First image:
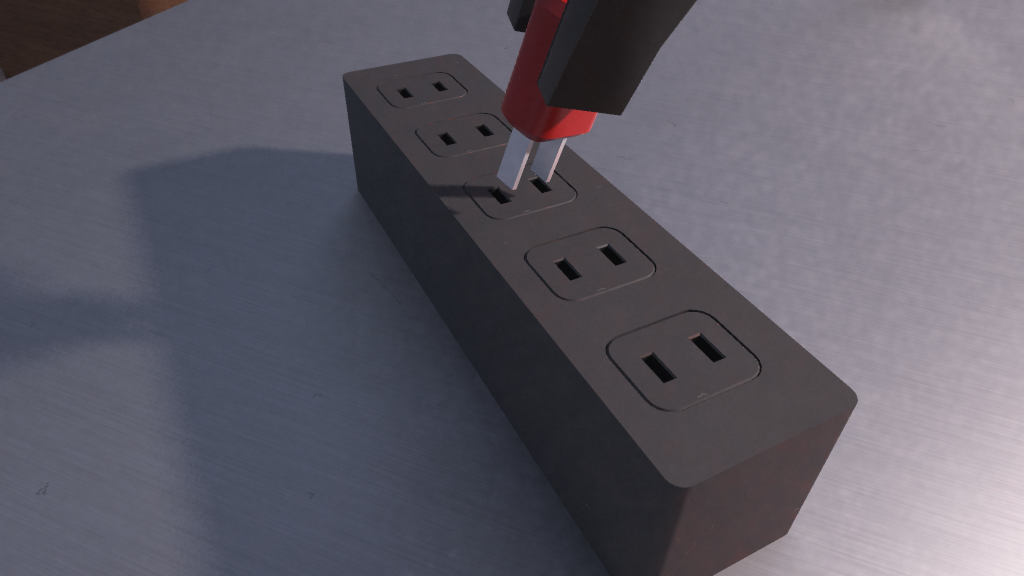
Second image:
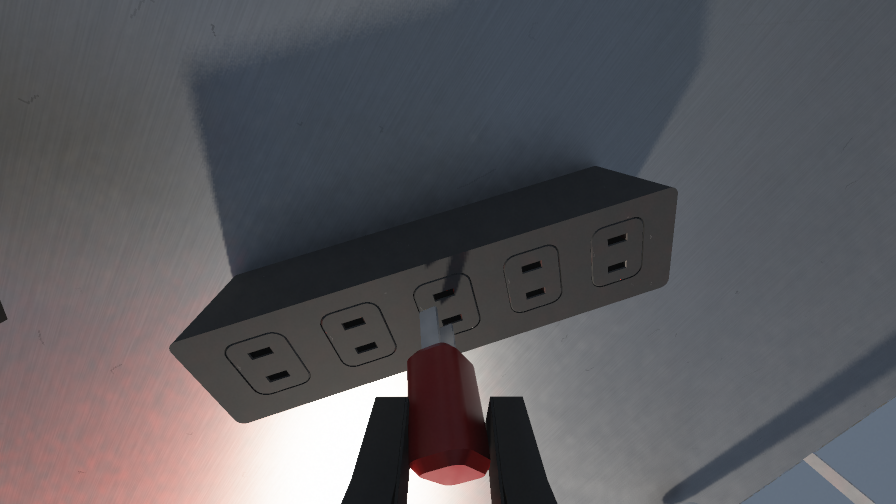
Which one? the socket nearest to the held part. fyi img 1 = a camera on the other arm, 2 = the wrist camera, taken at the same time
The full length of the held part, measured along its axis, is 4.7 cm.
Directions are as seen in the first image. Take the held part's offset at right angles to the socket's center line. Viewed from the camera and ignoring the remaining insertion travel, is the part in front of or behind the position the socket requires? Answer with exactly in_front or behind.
in_front
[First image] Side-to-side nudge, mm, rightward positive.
-1 mm
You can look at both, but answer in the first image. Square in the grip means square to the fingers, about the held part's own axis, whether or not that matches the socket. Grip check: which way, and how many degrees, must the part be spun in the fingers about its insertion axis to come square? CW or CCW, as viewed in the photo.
CW 26°
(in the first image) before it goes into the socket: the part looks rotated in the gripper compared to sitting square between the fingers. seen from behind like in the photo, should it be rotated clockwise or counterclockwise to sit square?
clockwise
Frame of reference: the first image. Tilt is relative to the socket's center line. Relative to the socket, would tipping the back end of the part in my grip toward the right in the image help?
No
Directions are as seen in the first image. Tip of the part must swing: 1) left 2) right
2
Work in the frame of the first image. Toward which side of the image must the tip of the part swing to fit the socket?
Right
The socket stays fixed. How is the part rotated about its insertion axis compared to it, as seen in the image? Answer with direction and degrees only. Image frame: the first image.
counterclockwise 14 degrees
